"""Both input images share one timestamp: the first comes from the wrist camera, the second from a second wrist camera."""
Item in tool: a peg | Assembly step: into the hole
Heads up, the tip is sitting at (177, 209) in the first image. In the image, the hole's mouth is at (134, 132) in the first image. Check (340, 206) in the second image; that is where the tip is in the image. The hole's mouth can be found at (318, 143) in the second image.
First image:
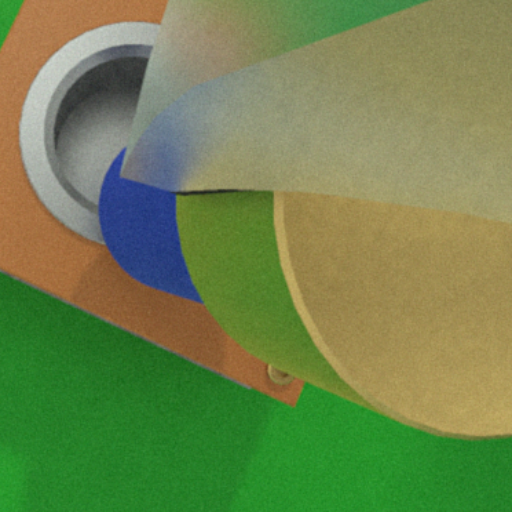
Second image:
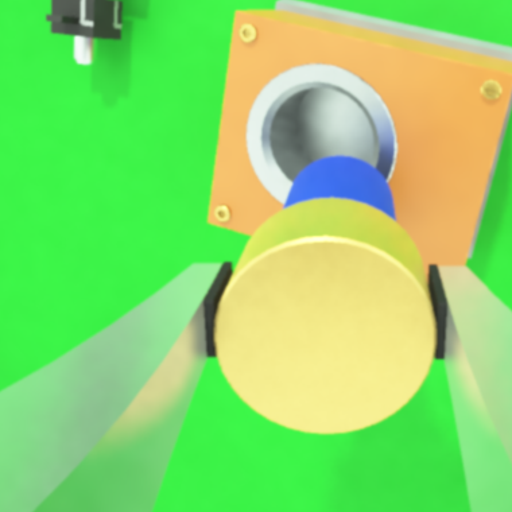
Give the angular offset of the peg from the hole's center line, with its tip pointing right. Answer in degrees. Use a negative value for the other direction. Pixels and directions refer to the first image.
-14
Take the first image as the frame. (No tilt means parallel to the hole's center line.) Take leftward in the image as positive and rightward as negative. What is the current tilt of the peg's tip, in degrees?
14°
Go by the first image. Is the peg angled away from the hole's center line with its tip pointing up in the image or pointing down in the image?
Up
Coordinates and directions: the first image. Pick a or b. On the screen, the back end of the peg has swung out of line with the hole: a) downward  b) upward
a
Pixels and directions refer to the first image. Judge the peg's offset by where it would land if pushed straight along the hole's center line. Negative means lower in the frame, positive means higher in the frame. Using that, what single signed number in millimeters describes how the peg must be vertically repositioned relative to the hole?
+16.9 mm
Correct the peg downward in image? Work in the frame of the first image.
No
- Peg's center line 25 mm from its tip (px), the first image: (247, 207)
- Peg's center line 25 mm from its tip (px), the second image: (336, 244)
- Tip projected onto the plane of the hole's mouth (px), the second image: (351, 193)
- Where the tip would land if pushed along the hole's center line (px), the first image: (167, 214)
